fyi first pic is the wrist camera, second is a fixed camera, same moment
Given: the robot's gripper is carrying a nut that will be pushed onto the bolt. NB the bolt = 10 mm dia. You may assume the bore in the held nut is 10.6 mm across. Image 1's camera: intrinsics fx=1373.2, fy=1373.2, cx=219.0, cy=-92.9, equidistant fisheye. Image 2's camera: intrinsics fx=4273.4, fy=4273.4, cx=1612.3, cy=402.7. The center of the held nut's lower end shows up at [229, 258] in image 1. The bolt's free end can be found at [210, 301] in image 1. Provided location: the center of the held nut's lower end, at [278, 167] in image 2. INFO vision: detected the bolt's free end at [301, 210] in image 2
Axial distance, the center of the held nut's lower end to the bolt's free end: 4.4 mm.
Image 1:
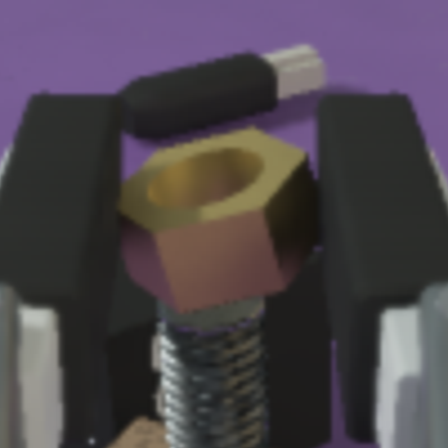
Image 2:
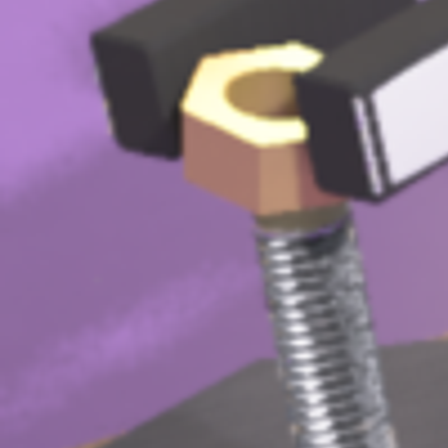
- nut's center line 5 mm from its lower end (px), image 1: [215, 211]
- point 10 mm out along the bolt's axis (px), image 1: [205, 204]
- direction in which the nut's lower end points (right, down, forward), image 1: [0.25, 0.93, 0.26]
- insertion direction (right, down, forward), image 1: [0.05, 0.97, 0.24]
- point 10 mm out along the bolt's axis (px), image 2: [284, 119]
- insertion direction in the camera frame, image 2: [0.01, 0.87, 0.50]
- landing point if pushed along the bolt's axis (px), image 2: [285, 207]
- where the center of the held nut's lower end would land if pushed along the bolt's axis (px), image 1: [231, 299]
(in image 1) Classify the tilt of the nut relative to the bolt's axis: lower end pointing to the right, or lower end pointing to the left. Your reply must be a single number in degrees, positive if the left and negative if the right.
-12
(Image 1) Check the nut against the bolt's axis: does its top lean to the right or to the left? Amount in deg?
12° left
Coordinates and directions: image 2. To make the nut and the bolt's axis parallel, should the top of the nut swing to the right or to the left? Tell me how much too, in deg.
9° left
